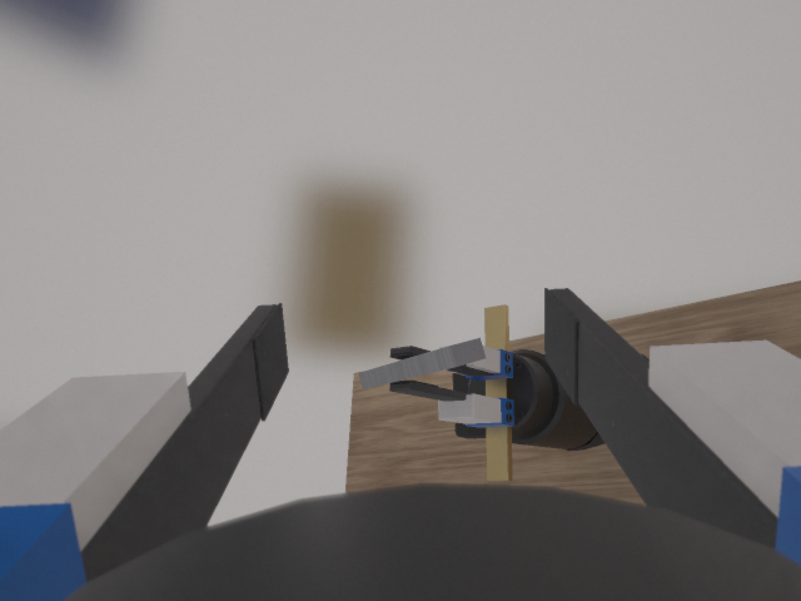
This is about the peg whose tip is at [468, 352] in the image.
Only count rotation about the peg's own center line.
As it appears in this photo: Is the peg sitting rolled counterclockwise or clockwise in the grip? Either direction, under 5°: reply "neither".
Counterclockwise
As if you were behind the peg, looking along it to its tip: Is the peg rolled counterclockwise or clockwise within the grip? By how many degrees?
Clockwise, 19°
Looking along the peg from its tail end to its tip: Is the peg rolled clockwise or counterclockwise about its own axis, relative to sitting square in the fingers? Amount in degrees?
Clockwise, 19°
